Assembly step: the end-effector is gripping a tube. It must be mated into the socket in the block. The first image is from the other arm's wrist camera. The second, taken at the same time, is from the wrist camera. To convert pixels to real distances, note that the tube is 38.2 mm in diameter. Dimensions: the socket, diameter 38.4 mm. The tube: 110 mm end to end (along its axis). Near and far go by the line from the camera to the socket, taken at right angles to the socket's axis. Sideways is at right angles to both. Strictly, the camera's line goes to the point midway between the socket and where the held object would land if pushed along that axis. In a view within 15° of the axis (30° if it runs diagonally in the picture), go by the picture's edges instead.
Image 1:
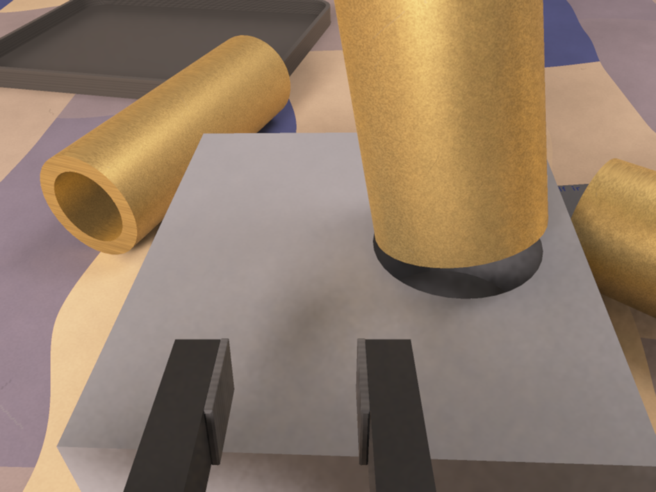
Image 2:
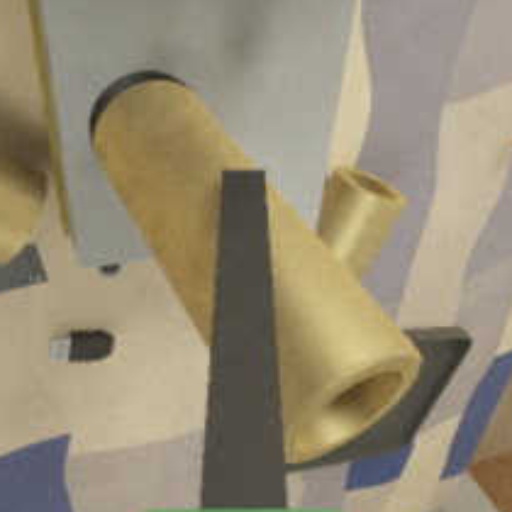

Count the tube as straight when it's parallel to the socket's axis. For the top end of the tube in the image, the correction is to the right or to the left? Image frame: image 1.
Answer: right

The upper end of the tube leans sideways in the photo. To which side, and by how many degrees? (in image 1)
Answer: Left, 10.1°
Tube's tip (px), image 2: (151, 135)
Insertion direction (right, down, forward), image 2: [-0.36, -0.58, 0.73]
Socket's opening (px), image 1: (456, 241)
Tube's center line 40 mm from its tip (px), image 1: (440, 42)
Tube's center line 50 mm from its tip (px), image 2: (221, 232)
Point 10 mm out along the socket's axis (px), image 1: (460, 205)
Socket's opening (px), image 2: (147, 129)
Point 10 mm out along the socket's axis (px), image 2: (155, 141)
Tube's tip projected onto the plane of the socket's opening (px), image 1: (456, 241)
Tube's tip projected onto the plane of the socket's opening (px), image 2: (147, 129)

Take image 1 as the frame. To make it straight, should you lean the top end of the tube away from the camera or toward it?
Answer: toward
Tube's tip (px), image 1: (458, 223)
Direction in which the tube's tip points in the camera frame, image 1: [0.18, 0.86, 0.47]
